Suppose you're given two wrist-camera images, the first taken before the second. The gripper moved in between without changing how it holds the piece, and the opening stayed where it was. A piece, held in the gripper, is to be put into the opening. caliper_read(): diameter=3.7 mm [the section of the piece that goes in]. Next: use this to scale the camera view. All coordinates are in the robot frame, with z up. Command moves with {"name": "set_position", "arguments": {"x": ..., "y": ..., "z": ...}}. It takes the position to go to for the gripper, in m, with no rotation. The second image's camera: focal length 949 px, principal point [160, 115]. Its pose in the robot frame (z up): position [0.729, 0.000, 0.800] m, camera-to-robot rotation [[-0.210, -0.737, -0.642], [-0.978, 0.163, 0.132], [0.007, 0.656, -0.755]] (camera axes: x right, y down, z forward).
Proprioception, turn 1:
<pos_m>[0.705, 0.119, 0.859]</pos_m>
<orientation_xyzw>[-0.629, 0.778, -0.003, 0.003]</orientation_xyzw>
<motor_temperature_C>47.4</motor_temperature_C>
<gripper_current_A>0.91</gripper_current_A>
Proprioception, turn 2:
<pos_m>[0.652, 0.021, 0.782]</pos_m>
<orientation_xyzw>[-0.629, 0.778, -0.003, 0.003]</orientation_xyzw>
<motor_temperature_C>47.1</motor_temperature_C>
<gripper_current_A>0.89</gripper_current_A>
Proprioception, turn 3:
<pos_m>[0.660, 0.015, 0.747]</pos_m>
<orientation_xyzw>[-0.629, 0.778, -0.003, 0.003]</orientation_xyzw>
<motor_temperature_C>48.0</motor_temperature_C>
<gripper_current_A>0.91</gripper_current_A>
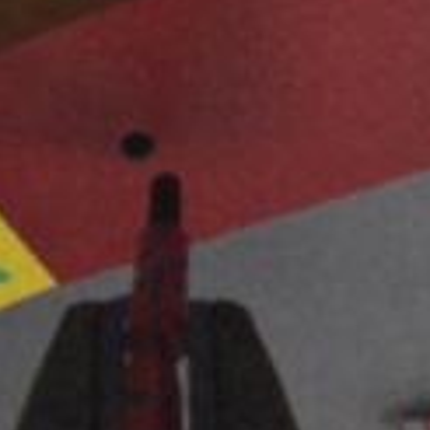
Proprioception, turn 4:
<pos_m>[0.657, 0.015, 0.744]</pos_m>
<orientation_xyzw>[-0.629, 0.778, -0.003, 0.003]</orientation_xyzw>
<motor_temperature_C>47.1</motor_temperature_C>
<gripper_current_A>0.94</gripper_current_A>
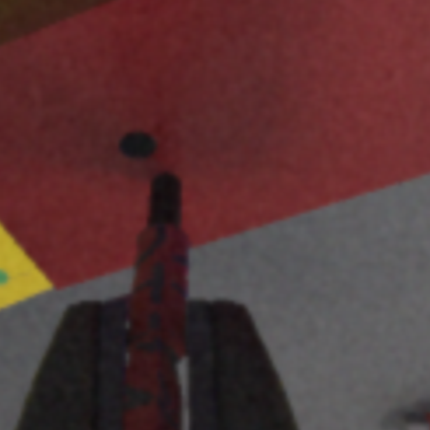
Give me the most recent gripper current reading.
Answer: 0.94 A
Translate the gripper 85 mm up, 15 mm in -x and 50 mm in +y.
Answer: {"name": "set_position", "arguments": {"x": 0.642, "y": 0.065, "z": 0.829}}
